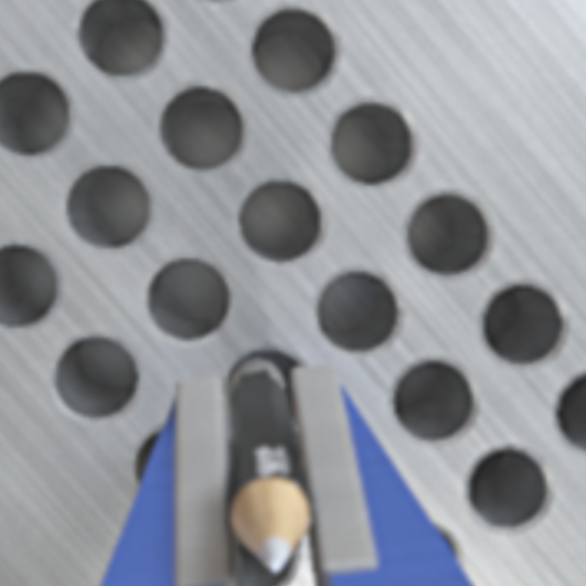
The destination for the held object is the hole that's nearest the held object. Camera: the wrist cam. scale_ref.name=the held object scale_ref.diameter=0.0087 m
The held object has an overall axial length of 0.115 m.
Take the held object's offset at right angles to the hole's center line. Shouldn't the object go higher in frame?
No
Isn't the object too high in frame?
Yes
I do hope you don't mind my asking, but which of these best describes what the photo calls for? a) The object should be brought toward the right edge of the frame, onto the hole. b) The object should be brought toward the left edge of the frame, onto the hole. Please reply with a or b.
a
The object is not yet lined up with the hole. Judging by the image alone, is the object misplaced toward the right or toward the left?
Toward the left
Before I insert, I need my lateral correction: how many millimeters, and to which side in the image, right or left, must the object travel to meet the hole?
1.8 mm, right
